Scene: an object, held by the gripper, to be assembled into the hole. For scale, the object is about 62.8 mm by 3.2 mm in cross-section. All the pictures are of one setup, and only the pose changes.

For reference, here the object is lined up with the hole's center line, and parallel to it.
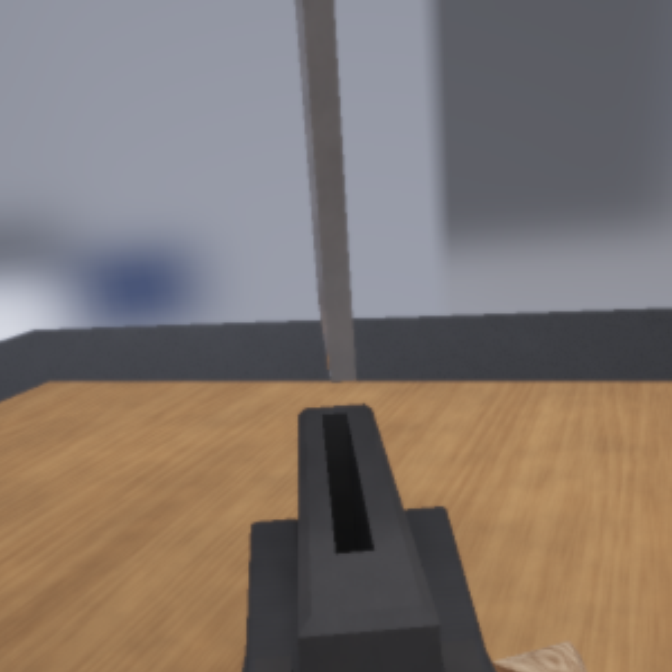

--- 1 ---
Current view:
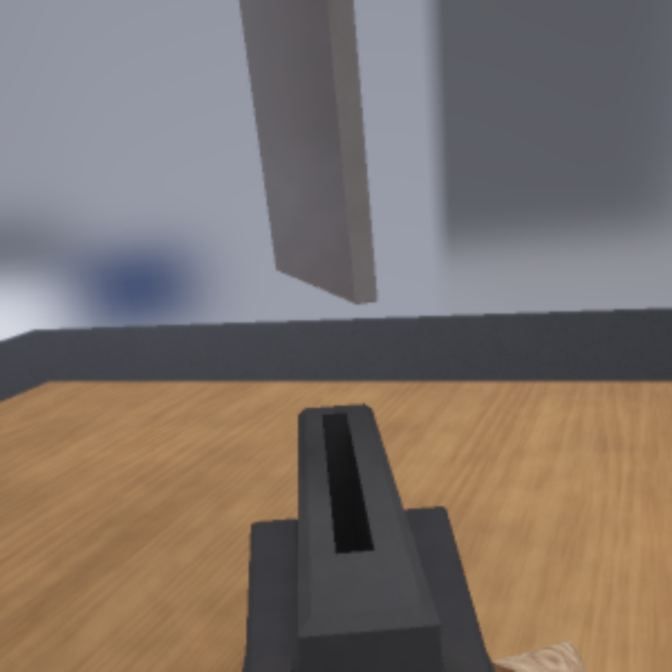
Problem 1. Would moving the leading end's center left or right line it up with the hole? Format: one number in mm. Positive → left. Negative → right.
-2.2

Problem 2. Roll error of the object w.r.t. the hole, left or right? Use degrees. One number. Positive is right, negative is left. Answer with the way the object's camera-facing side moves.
11.7

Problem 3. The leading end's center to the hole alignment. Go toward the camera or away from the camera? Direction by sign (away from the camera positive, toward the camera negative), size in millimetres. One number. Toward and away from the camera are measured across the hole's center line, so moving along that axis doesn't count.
-12.2
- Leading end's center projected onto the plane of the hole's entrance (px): (328, 445)
